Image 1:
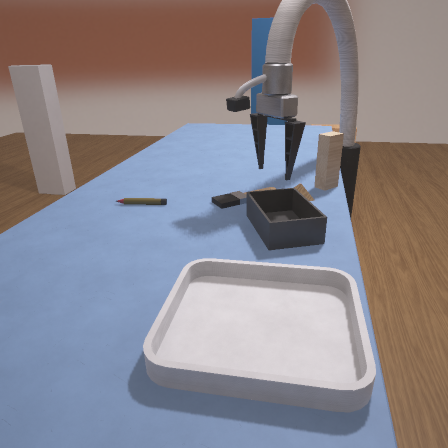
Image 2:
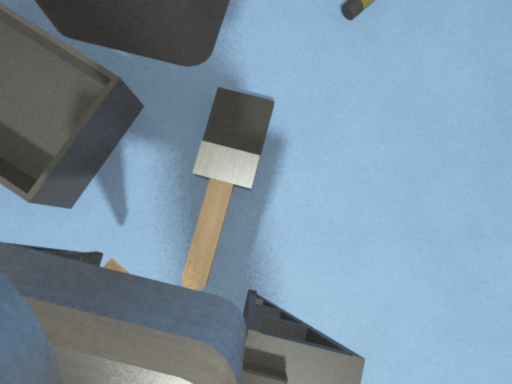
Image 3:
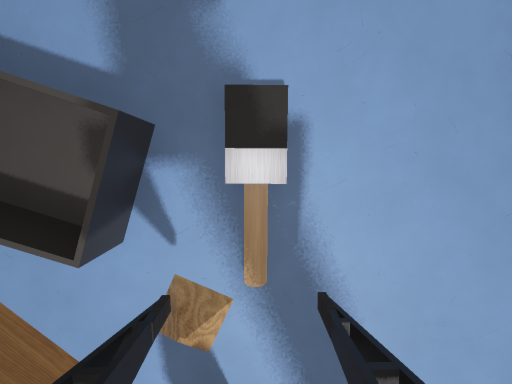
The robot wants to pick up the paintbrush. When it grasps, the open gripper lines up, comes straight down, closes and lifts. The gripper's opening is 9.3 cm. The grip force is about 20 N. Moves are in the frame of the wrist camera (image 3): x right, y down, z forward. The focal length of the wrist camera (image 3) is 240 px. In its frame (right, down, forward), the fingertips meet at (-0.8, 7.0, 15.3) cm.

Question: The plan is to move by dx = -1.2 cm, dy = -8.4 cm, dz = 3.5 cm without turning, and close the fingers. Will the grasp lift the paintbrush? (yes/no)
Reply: yes

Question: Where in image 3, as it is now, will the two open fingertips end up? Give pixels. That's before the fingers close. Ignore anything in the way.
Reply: (171, 175) and (290, 173)

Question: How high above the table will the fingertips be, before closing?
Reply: 0.3 cm

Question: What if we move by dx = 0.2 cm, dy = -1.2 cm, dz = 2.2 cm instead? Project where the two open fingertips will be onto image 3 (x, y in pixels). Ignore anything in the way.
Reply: (183, 273) and (311, 270)
